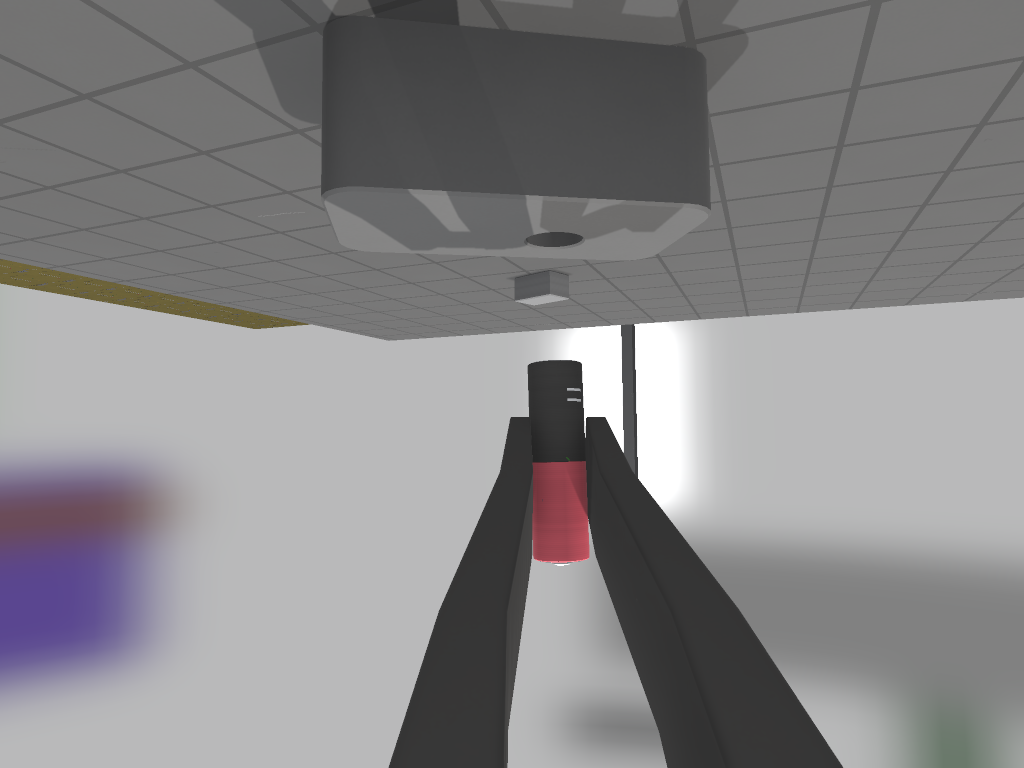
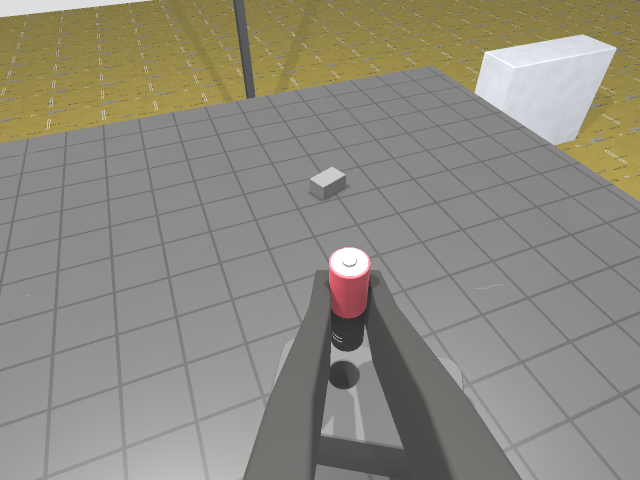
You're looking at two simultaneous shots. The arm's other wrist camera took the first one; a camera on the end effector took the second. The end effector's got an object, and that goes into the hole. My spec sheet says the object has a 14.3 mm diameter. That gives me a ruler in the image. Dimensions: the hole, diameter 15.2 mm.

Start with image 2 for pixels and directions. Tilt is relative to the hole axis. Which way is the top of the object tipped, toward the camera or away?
toward
